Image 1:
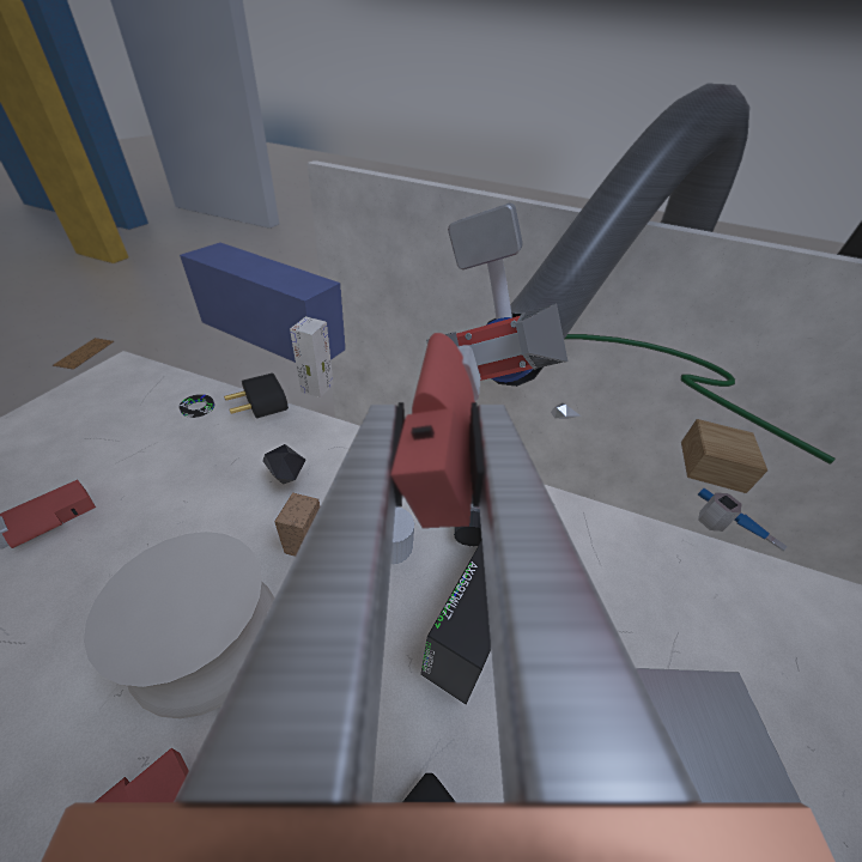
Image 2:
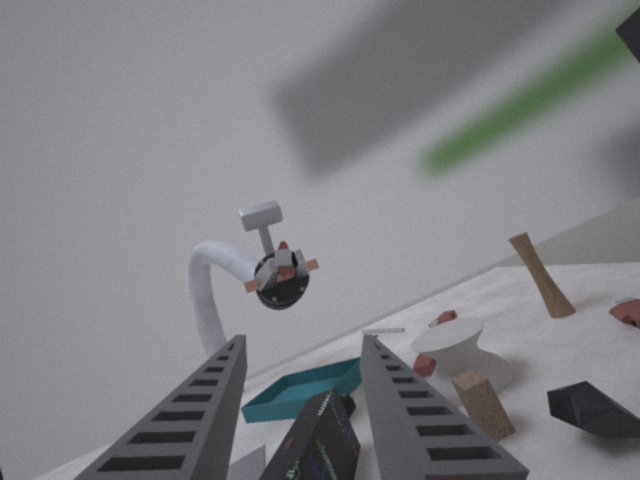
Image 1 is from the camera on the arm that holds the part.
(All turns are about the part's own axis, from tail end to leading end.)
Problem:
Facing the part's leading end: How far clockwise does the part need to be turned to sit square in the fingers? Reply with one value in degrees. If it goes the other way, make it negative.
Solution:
-17
